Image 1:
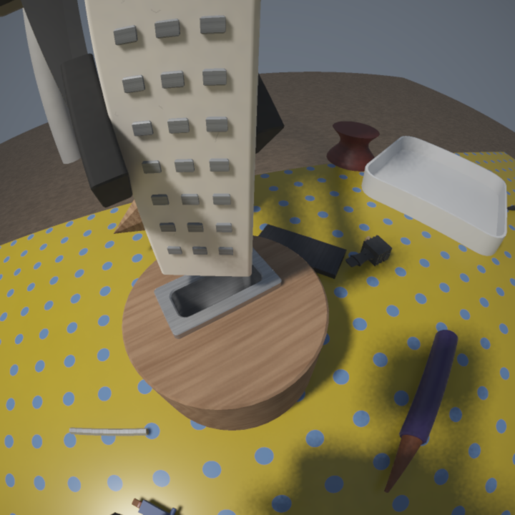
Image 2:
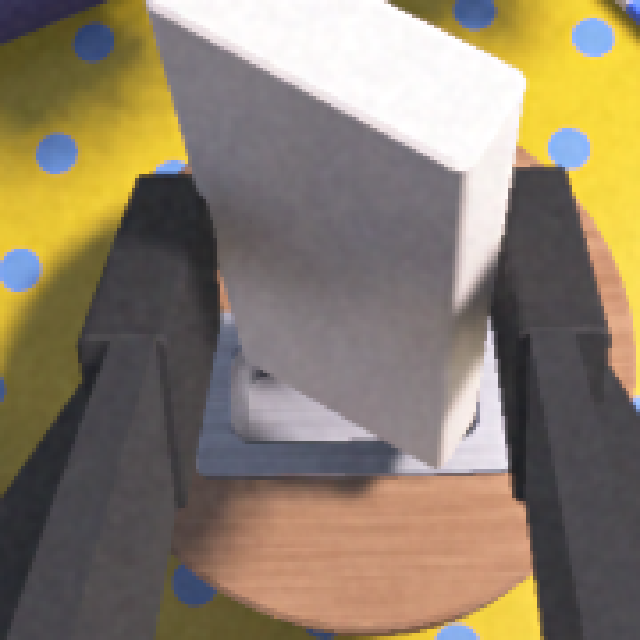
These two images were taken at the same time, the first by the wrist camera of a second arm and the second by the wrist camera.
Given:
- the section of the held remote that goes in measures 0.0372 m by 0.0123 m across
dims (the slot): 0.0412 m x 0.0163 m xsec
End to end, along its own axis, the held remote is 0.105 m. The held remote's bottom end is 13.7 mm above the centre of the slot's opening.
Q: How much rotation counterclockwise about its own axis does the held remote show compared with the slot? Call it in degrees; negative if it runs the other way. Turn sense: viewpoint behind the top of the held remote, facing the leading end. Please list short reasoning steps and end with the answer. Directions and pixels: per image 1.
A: Across its leading end, its midline runs from (165, 263) to (250, 265)
Matched to the slot, that would run from (167, 282) to (244, 247)
So it's rolled about 32° clockwise
Final answer: -32
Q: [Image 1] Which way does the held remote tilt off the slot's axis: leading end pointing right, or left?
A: left
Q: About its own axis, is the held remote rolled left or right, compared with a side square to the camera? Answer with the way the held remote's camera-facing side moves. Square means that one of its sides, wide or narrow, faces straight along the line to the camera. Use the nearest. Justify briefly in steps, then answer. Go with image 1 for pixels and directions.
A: Across its leading end, its midline runs from (165, 263) to (250, 265)
Square to the camera, that would run from (165, 272) to (248, 256)
So it's rolled about 14° left
Final answer: left
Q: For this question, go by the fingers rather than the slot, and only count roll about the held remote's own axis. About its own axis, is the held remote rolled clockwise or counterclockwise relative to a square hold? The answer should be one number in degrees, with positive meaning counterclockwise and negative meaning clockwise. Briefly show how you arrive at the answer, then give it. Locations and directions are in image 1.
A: Across its leading end, its midline runs from (165, 263) to (250, 265)
Square in the fingers, that would run from (167, 282) to (244, 247)
So it's rolled about 32° clockwise
Final answer: -32
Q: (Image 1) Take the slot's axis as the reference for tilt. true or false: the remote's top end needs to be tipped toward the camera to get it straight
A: false
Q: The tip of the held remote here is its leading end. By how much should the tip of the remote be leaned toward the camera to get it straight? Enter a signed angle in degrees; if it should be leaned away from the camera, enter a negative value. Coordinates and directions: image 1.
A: 7°
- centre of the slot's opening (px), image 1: (216, 285)
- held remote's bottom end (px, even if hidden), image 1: (206, 264)
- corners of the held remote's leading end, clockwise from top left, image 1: (168, 253), (250, 254), (249, 276), (163, 274)
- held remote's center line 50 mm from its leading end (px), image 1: (190, 161)
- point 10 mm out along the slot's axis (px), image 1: (212, 270)
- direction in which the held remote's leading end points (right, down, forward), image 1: [-0.03, 0.61, 0.80]
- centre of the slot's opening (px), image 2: (352, 391)
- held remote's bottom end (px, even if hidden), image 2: (358, 384)
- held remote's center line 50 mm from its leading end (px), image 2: (348, 260)
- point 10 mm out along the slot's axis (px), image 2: (350, 380)
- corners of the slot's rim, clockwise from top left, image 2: (231, 345), (473, 341), (477, 436), (230, 440)
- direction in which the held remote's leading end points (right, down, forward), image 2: [-0.04, 0.43, 0.90]
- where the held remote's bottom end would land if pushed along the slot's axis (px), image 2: (361, 399)
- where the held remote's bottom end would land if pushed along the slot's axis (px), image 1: (211, 284)
